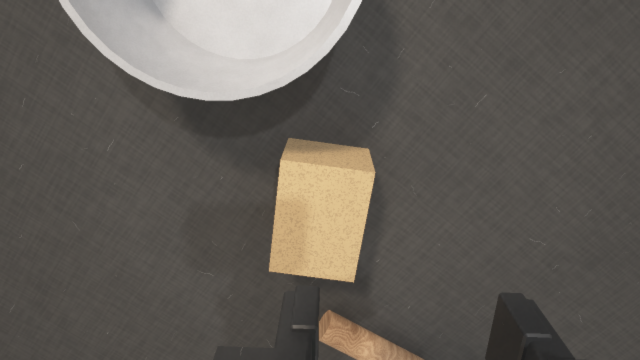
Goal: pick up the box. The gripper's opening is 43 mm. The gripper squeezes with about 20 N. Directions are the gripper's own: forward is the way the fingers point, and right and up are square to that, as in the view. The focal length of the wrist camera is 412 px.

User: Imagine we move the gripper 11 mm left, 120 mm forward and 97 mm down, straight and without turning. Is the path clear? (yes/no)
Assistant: yes

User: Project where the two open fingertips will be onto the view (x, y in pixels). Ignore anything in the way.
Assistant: [304, 313] and [374, 315]

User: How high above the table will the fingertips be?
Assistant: 36 mm

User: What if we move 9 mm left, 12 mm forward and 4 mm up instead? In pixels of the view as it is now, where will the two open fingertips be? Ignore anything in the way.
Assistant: [287, 276] and [444, 281]

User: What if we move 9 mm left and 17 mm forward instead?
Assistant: [289, 279] and [438, 285]

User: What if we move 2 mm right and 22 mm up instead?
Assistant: [328, 244] and [514, 250]

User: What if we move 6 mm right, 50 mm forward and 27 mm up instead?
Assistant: [341, 156] and [468, 159]
